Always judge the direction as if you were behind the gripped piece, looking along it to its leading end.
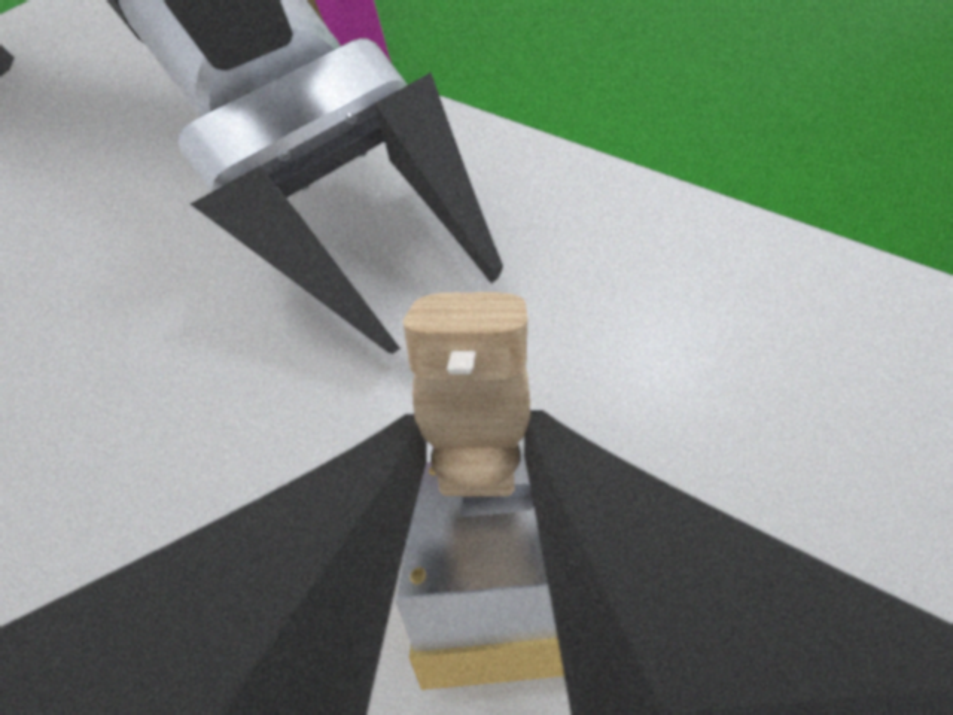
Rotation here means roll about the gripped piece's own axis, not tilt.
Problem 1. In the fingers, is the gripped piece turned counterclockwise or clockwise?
clockwise
